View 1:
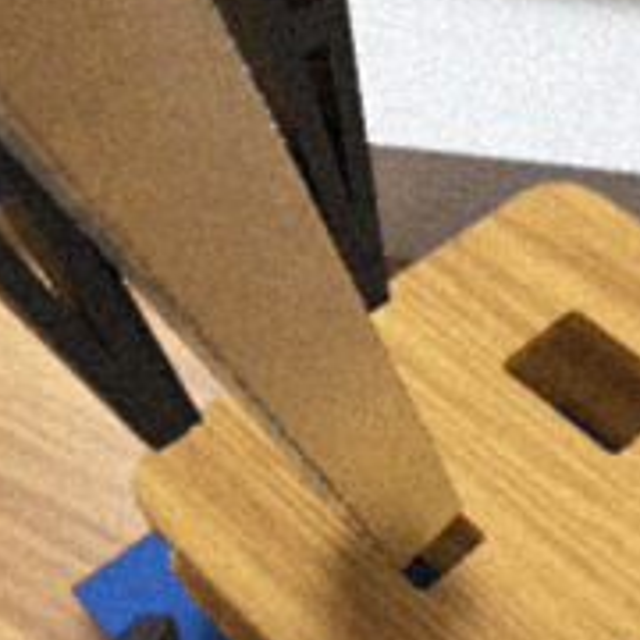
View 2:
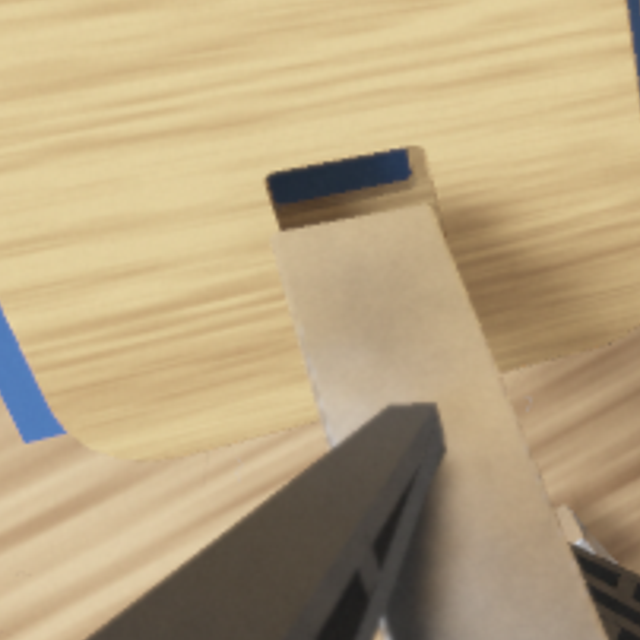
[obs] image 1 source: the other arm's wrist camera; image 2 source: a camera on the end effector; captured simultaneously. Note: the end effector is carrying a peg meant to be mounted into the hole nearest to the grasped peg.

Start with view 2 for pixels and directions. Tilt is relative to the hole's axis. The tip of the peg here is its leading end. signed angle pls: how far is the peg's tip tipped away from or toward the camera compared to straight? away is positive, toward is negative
-16°
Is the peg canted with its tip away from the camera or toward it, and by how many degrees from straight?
Tip toward the camera, 16°
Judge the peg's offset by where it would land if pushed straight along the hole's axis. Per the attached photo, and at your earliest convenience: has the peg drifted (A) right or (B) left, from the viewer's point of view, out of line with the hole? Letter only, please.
B
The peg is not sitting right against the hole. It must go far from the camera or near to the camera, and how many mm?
Near to the camera, by 2.4 mm.
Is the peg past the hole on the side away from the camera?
Yes
